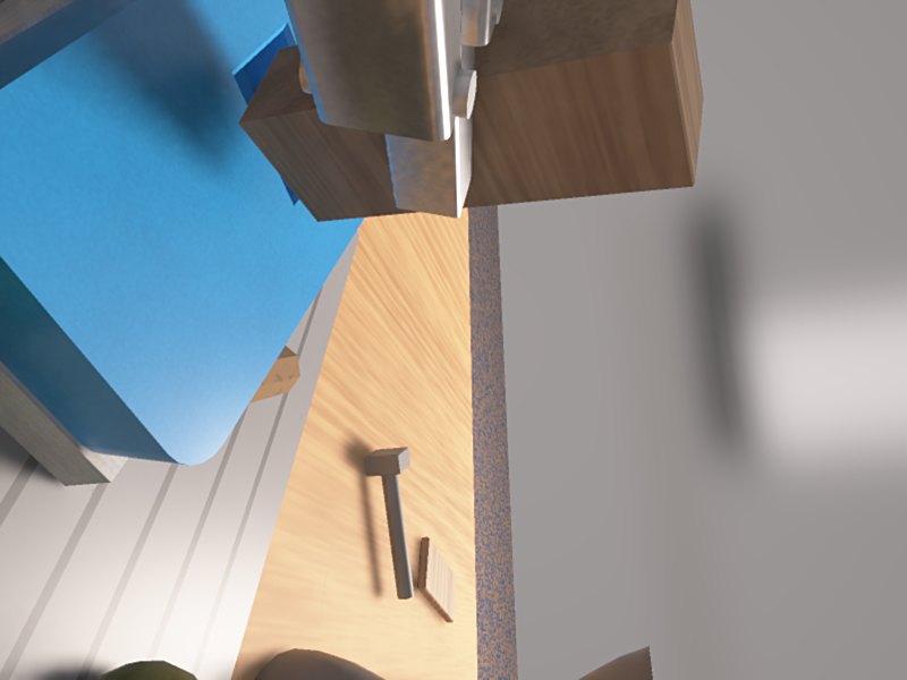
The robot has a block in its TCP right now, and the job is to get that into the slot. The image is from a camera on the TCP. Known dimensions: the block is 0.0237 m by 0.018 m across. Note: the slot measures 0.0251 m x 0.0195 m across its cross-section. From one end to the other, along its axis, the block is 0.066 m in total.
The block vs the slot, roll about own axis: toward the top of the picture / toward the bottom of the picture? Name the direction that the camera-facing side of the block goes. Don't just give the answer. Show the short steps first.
Across its tip, its midline runs from (257,85) to (332,185)
Matched to the slot, that would run from (265,75) to (326,195)
So it's rolled about 13° toward the bottom of the picture
Final answer: Down

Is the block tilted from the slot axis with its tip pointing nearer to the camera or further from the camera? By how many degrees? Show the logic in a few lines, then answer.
Tip at (297,139)
50 mm back along its center line: (571,94)
If it were straight, that would be at (578,114)
The difference has a component of 5.2 px nearer to the camera
At about 1.4 px/mm, that's 5.2 / 1.4 = 3.7 mm
Its tail end leans asin(3.7 / 50) = 4° that way, so its tip points further from the camera
Final answer: 4 deg further

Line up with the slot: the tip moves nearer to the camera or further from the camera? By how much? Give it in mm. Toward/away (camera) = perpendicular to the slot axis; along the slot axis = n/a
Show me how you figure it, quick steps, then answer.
Tip at (297,139), slot at (290,115)
Gap along the axis ≈ 8.1 mm
Pushed straight in, it lands at (260,142)
Its miss has a component of 34.8 px nearer to the camera
Scale that way ≈ 3.12 px/mm
Offset = 34.8 / 3.12 = 11.2 mm
Final answer: 11.2 mm further

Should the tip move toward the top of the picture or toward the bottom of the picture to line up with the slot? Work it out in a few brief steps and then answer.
Tip at (297,139), slot at (290,115)
Gap along the axis ≈ 8.1 mm
Pushed straight in, it lands at (260,142)
Its miss has a component of 24.1 px toward the bottom of the picture
Scale that way ≈ 5.62 px/mm
Offset = 24.1 / 5.62 = 4.3 mm
Final answer: Up

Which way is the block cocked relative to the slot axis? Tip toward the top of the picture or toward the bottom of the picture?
Down

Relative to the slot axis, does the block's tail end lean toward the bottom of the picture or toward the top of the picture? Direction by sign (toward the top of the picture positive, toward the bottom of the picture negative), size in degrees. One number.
3
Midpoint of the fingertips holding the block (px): (453,128)
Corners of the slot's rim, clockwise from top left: (237,75), (287,29), (333,147), (294,198)
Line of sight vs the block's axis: 52 deg
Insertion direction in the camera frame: [-0.93, -0.03, 0.37]
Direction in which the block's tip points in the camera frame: [-0.89, 0.00, 0.45]
